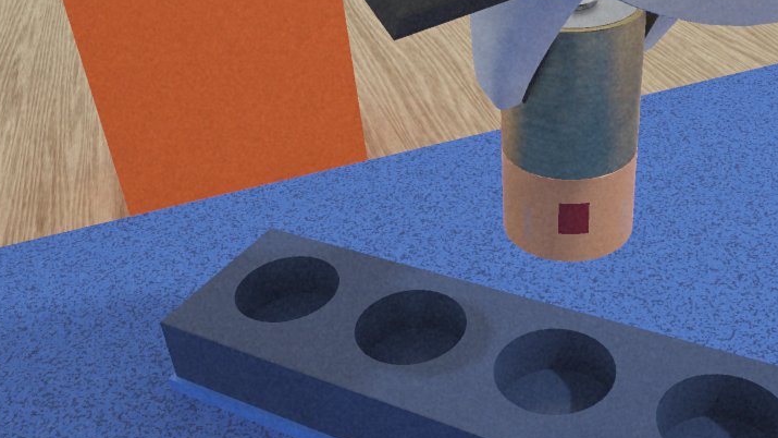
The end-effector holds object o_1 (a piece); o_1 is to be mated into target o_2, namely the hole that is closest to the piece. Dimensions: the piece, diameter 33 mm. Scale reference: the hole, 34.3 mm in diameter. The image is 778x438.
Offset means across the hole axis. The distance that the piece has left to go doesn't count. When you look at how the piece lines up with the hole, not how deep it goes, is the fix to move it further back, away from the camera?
No
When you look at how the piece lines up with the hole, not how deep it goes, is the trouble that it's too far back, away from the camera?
Yes
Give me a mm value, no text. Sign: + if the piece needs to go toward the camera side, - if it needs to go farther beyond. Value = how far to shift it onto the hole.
3.5
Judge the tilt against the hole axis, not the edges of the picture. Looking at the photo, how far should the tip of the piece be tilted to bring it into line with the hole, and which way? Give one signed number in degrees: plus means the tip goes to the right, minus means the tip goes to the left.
3°
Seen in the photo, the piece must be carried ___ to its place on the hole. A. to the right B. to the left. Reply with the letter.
B
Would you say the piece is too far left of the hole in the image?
No
